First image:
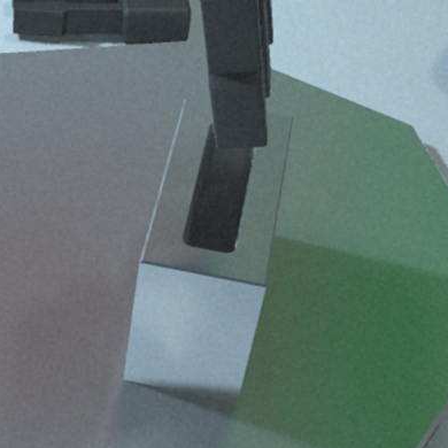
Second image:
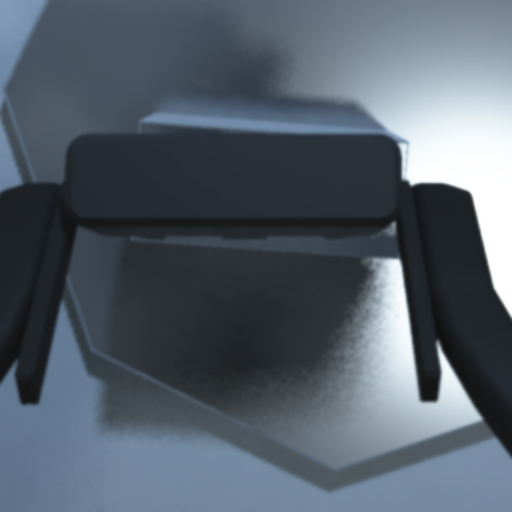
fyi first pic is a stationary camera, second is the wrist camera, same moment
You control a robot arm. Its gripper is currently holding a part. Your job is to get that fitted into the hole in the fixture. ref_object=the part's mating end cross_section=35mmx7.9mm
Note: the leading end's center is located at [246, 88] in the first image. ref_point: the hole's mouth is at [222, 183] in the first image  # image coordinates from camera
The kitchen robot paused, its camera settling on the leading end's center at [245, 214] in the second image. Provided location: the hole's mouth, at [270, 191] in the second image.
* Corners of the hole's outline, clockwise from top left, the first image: [210, 120], [259, 128], [234, 255], [180, 244]
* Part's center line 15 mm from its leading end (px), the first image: [239, 10]
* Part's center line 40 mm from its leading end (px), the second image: [235, 184]
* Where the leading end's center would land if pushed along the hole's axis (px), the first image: [224, 198]

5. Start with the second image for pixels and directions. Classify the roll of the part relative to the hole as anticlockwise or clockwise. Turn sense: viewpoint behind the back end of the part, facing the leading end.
Anticlockwise
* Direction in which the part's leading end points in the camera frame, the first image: [0.23, 0.71, 0.67]

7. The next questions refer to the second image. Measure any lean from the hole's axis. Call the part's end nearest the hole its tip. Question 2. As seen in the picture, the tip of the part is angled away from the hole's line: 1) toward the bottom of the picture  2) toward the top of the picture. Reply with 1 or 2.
1

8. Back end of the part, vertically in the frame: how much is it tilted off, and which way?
13°, up

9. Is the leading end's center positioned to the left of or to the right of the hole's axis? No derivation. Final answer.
Left
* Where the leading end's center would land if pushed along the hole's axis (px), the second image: [247, 194]
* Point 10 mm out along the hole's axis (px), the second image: [270, 198]

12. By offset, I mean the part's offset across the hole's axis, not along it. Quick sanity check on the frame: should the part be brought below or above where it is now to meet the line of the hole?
Above

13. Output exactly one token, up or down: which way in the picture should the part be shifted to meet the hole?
up
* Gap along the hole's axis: 24.2 mm
